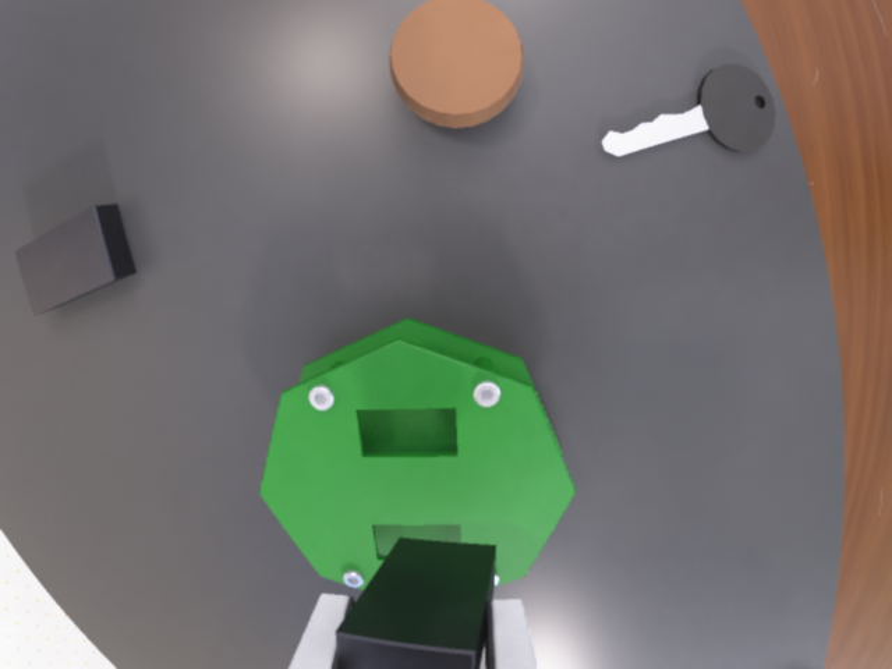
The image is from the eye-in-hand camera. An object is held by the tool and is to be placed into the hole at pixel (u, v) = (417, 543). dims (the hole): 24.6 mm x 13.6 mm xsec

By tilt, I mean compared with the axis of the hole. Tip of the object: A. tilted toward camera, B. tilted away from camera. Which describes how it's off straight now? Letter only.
B

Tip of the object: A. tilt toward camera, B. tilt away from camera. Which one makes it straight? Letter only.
A

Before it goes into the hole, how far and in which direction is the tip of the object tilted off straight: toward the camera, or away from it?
15.0° away from the camera

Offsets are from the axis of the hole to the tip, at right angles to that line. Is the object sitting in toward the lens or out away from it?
in

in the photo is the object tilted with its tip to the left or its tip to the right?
right

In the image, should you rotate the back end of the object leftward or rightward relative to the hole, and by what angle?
Rightward, 9.3°

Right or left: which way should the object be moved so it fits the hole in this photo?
left

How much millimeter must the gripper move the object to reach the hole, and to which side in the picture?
8 mm to the left

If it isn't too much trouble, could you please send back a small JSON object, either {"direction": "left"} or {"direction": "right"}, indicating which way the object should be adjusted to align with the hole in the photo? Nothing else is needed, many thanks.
{"direction": "left"}
